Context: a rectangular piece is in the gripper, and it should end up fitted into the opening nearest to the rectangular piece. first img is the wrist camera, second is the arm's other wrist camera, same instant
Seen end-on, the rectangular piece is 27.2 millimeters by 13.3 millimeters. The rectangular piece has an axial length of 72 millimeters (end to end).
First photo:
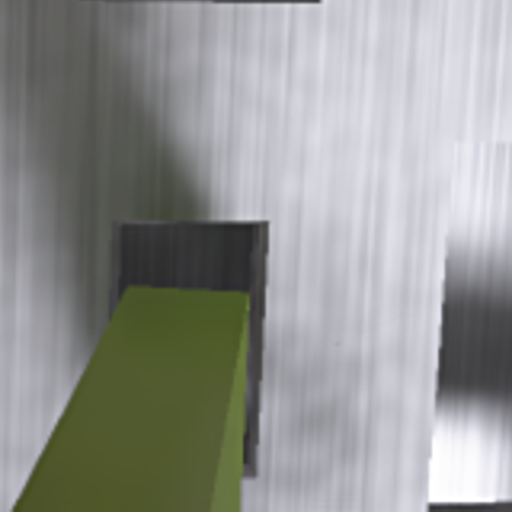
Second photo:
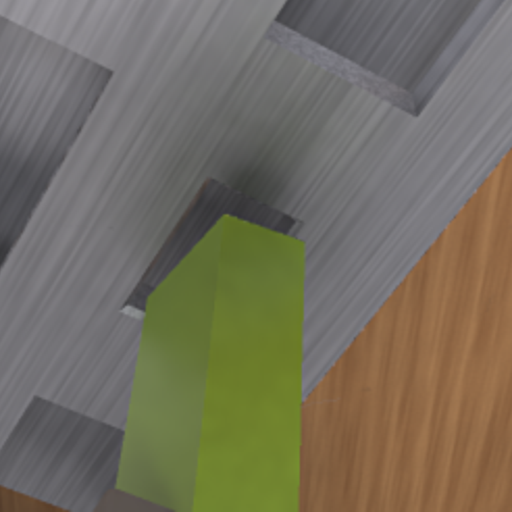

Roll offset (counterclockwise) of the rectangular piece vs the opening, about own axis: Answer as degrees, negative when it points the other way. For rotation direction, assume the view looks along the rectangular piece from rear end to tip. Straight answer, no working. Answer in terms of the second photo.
0

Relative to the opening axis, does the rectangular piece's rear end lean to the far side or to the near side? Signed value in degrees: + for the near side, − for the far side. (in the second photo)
-18

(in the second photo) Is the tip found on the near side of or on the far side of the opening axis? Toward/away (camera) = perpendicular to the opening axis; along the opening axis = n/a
near side

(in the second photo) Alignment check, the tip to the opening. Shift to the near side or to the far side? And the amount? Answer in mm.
far side, 4.5 mm
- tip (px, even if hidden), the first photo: [183, 419]
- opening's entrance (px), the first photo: [185, 351]
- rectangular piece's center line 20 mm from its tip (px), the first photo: [162, 497]
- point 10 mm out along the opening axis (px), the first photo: [189, 409]
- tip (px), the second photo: [223, 267]
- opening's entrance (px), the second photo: [209, 268]
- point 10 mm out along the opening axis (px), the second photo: [203, 314]
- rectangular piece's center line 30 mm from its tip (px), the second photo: [202, 476]
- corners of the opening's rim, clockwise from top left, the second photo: [210, 183], [296, 224], [209, 344], [127, 309]
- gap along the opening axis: 4.6 mm
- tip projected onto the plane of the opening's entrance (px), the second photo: [225, 247]
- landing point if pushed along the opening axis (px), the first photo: [181, 392]

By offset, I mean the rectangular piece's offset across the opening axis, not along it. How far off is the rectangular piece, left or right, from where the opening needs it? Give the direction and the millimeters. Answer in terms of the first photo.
0.7 mm left
